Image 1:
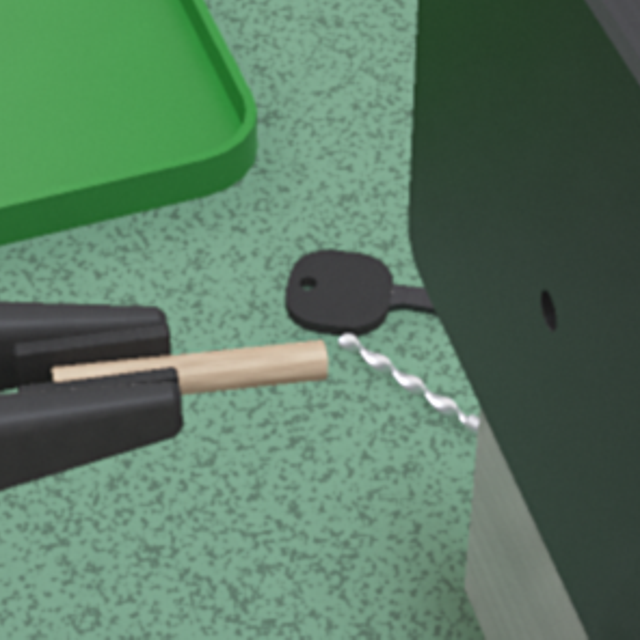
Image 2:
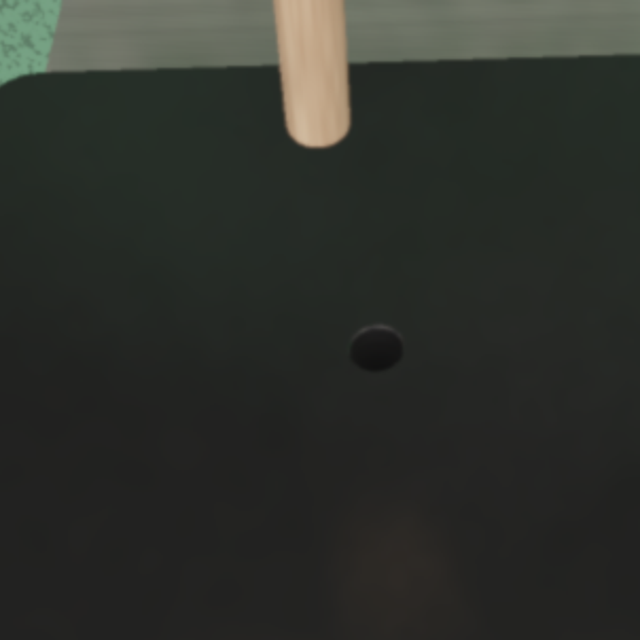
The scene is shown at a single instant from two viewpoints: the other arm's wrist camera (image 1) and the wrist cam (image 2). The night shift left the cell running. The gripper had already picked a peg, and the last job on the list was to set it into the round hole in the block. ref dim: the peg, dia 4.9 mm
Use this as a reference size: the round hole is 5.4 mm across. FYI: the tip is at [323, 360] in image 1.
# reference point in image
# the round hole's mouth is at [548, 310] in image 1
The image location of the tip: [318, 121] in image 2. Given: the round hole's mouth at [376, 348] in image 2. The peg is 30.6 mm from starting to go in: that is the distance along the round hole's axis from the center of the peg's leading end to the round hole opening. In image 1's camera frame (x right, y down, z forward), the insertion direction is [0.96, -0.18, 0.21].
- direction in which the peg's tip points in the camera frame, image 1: [0.98, -0.08, 0.20]
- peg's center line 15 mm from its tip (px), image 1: [203, 372]
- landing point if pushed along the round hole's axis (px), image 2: [357, 363]
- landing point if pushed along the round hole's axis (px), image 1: [554, 309]

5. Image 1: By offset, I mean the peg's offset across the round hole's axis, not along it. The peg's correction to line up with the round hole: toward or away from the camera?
Away

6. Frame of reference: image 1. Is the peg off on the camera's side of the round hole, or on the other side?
the camera's side
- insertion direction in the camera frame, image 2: [0.09, 0.42, 0.90]

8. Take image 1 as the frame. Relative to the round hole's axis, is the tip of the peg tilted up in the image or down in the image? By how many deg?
down, 6°

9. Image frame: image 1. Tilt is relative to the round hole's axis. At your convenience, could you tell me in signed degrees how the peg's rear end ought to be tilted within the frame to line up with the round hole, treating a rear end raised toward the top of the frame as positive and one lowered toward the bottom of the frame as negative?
-6°
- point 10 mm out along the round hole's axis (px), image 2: [367, 281]
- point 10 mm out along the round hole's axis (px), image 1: [474, 326]
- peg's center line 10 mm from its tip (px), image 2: [310, 16]

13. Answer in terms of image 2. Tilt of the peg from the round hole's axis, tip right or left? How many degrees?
left, 4°
